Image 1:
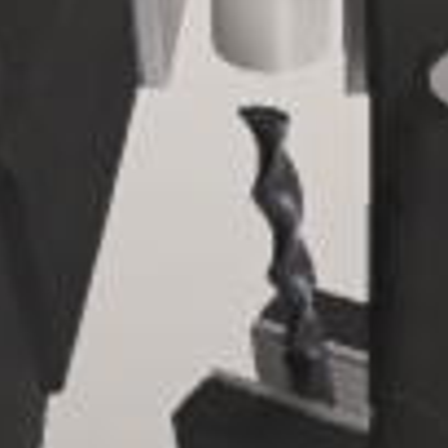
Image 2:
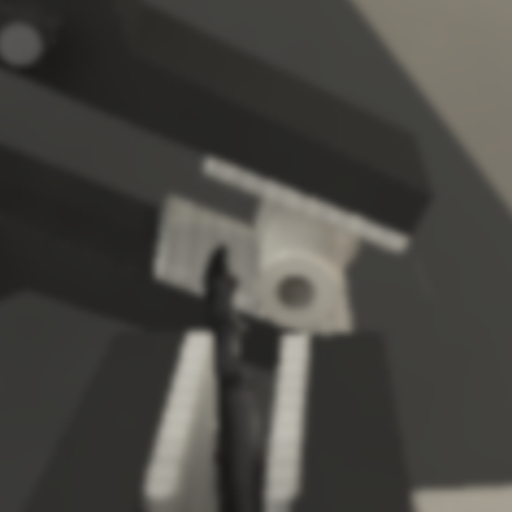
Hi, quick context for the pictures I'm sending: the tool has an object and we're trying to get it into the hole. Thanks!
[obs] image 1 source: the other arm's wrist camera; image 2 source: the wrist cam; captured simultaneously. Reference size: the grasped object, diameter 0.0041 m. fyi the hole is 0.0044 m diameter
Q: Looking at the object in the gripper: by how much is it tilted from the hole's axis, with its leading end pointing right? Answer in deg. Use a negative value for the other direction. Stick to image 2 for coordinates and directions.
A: -10

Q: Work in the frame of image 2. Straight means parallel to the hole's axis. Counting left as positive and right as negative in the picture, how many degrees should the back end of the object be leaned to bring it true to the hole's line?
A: 10°

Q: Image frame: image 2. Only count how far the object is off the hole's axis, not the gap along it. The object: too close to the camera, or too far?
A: Too close

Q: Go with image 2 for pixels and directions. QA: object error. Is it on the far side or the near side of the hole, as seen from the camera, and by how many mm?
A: Near side, 1.8 mm

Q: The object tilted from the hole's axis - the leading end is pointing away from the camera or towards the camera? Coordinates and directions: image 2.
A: away

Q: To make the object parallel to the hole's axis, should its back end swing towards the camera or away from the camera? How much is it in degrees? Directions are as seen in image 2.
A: 3° away
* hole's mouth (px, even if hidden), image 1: (271, 44)
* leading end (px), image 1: (263, 113)
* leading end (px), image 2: (220, 260)
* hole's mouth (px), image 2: (295, 292)
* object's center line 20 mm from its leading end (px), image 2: (228, 347)
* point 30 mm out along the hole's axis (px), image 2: (267, 440)
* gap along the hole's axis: 0.6 mm
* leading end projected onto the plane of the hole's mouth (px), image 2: (220, 258)
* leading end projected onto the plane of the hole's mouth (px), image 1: (262, 107)

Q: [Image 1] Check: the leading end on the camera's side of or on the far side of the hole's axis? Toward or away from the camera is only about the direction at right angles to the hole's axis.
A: camera's side

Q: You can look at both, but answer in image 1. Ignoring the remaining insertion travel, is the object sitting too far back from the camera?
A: No.

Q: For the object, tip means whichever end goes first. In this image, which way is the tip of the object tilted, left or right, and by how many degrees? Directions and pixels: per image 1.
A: Left, 5 degrees

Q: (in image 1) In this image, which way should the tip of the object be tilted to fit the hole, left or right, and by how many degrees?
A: Right, 5 degrees
